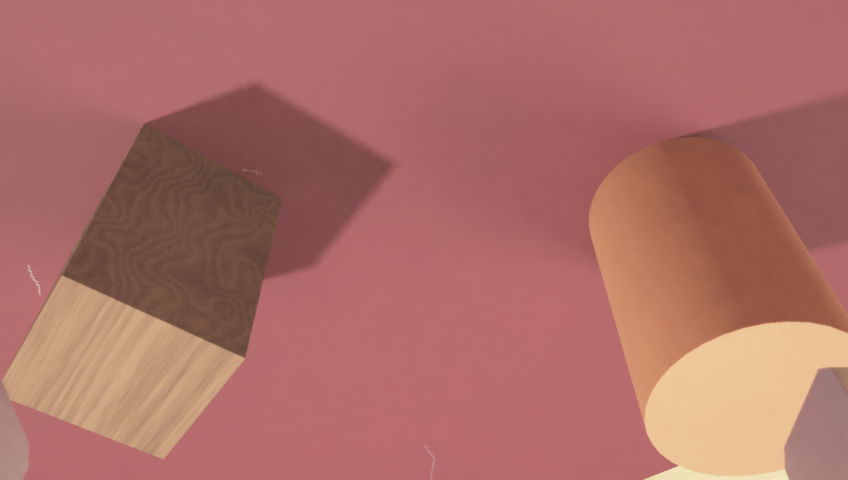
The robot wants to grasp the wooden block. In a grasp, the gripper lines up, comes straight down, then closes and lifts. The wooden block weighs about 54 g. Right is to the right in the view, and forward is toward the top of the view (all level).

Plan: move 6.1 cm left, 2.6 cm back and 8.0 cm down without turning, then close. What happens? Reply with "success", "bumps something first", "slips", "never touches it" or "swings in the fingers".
slips
